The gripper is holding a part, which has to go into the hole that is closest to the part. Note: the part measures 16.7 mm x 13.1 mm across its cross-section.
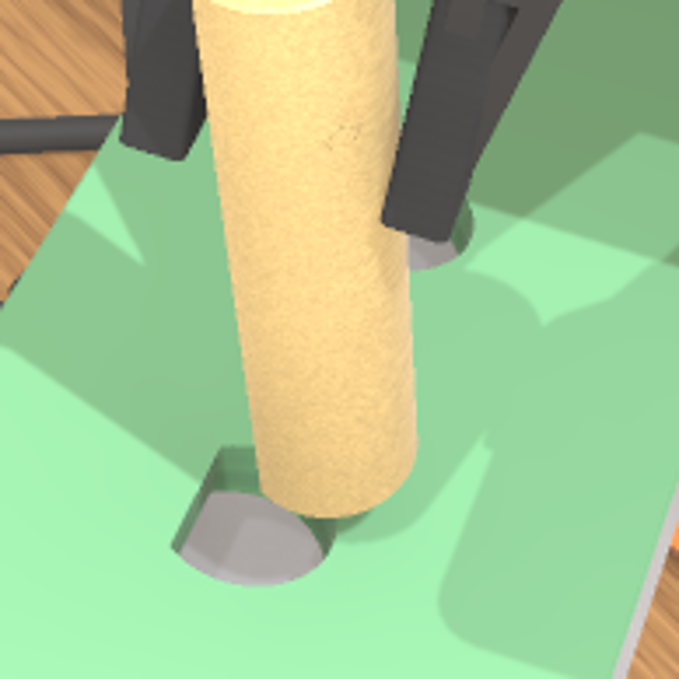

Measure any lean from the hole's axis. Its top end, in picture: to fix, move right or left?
right
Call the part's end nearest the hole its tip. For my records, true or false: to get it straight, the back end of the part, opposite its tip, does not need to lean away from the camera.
False
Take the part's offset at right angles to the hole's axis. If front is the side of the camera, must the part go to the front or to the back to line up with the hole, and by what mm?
To the front, 3.8 mm.
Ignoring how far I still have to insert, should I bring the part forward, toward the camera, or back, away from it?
I should bring it forward.
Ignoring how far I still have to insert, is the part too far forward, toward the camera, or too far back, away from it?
It's too far back.
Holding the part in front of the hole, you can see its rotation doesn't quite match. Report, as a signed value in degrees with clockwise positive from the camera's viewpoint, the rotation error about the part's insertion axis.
-3 degrees
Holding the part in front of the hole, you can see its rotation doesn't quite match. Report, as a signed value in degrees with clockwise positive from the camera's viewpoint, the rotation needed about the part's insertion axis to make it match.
+3 degrees
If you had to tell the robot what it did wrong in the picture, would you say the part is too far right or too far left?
I'd say it's too far right.
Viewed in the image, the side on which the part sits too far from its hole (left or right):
Right
